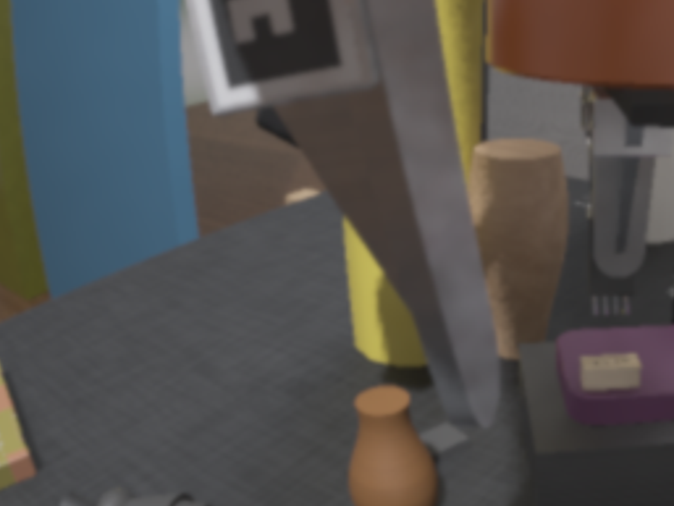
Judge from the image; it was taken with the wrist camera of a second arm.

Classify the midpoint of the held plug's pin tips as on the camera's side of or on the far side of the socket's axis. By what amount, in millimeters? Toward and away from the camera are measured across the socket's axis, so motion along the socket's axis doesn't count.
1.7 mm to the far side
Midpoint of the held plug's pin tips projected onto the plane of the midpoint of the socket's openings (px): (608, 359)
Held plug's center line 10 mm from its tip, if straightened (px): (610, 285)
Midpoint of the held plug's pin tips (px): (609, 313)
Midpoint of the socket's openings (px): (610, 361)

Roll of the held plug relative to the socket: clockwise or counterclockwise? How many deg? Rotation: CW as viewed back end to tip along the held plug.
Hard to tell from this view: probably between 19° clockwise and 15° counterclockwise. A closer look or another angle would help.
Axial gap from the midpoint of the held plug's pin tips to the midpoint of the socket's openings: 17.3 mm
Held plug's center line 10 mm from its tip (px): (610, 285)

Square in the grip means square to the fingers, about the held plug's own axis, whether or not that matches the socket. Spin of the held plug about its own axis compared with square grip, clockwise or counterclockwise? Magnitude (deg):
Hard to tell from this view: somewhere between 13° clockwise and 22° counterclockwise. A closer look or another angle would help.
